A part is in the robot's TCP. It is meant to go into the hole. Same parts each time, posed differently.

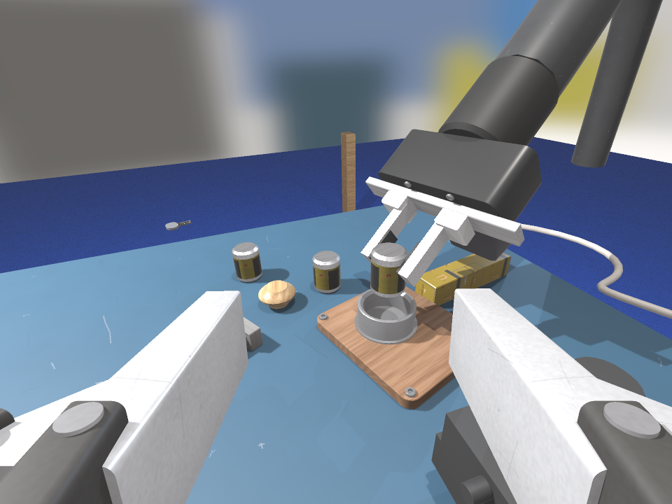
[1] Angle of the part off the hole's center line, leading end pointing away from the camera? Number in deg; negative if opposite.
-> 0

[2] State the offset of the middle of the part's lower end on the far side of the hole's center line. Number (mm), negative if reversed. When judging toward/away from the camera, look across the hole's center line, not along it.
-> 0.0
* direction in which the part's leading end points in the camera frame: [0.03, 0.88, 0.48]

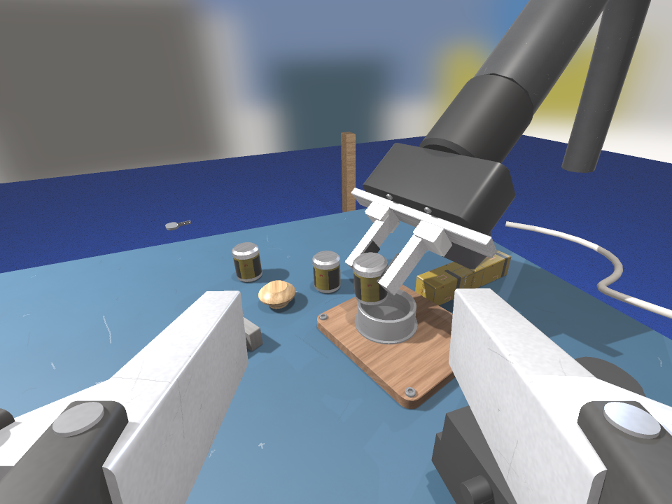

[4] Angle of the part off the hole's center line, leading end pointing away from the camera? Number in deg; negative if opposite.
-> 3

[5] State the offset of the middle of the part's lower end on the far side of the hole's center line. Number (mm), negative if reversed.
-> 5.3
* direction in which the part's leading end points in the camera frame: [0.08, 0.85, 0.52]

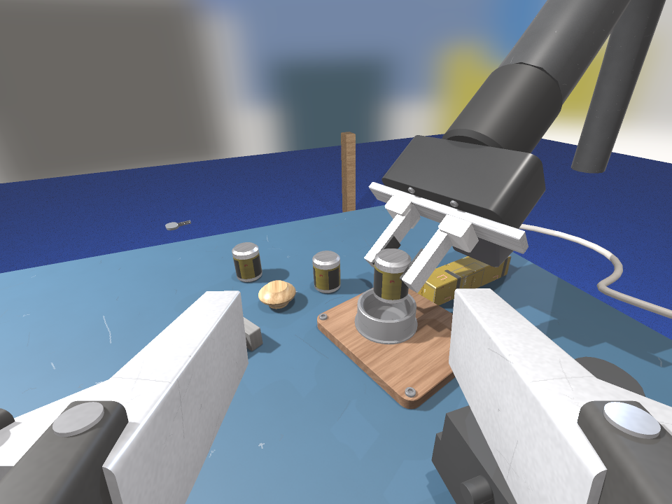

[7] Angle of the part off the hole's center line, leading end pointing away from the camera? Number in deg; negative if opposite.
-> 0

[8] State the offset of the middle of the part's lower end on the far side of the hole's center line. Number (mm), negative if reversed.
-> -1.7
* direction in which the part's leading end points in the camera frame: [0.02, 0.88, 0.48]

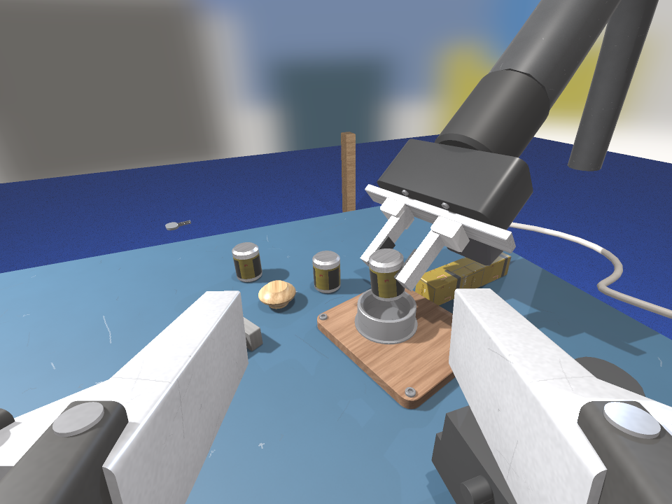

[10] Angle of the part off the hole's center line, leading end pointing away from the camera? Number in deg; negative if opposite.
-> 2

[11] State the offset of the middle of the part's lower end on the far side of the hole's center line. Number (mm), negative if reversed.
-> 7.1
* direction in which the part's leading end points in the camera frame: [0.13, 0.86, 0.49]

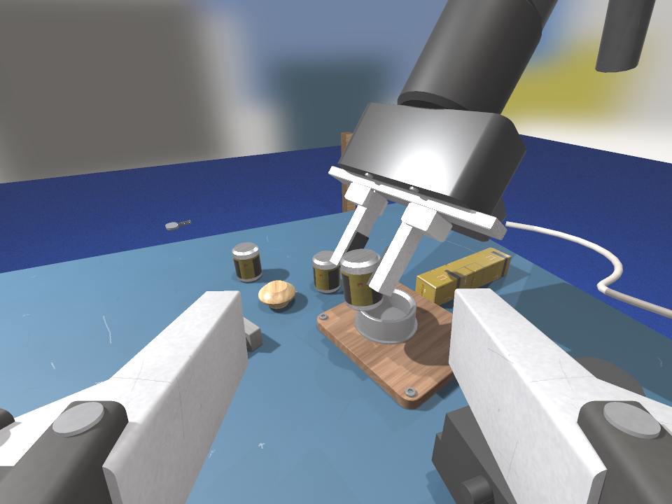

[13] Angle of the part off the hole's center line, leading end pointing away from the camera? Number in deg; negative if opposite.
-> -5

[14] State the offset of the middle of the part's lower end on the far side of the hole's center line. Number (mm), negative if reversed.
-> -27.1
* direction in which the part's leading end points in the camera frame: [0.11, 0.91, 0.39]
